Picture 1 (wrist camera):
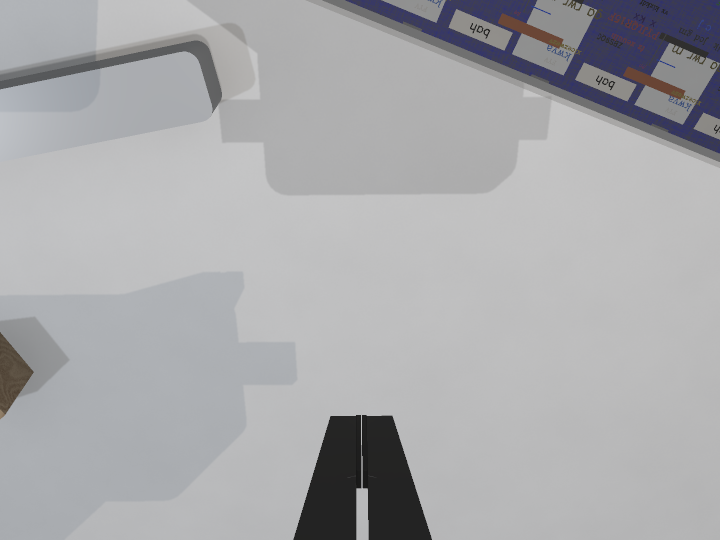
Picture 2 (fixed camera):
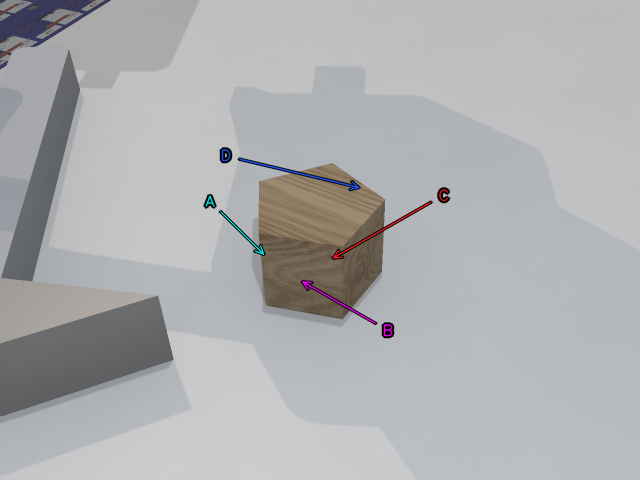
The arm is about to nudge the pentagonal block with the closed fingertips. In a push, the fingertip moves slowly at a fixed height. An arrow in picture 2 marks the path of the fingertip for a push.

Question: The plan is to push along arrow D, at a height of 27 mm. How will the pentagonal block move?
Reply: It slides, and turns clockwise by about 35° (seen from above).
